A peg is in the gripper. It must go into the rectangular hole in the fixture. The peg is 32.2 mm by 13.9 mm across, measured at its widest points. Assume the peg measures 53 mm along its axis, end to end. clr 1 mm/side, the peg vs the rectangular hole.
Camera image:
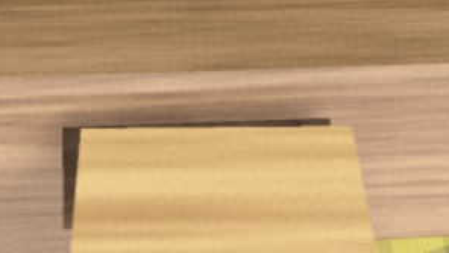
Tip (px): (215, 173)
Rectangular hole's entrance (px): (196, 174)
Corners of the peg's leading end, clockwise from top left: (81, 128), (351, 126), (344, 215), (85, 218)
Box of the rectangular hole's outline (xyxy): [62, 117, 330, 229]
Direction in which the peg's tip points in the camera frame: [-0.02, -0.48, 0.88]
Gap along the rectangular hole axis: 8.4 mm
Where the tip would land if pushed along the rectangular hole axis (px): (207, 132)
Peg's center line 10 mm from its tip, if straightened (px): (226, 226)

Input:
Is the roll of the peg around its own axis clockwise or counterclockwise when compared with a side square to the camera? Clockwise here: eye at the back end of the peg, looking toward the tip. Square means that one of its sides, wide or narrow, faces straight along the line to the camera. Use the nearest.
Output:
Clockwise

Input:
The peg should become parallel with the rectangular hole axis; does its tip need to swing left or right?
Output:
Left

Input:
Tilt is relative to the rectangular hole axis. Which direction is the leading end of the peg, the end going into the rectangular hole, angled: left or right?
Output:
right

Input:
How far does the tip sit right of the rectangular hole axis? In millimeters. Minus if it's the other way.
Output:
+2.5

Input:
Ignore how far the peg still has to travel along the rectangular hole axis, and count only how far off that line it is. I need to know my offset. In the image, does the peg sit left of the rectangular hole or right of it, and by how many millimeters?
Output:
Right of it, 2.5 mm

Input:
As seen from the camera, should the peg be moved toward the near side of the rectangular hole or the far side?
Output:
far

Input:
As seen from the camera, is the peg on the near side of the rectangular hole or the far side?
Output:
near

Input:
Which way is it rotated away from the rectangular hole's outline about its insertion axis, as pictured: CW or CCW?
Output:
CCW

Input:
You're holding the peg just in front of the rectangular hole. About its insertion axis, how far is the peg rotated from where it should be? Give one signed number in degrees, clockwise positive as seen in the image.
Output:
-2°

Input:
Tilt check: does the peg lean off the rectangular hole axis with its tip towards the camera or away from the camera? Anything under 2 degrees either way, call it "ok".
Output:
Towards
